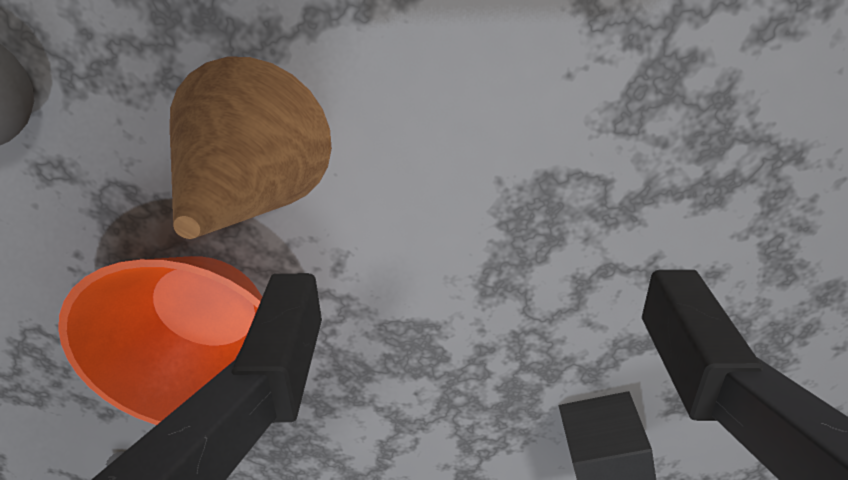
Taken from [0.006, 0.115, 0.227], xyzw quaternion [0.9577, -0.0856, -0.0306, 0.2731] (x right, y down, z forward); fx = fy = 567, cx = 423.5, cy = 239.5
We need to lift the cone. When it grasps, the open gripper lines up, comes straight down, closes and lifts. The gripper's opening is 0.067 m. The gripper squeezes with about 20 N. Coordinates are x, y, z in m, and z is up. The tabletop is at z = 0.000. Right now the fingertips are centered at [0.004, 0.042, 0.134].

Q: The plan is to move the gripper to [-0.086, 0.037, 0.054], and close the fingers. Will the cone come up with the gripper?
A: Yes
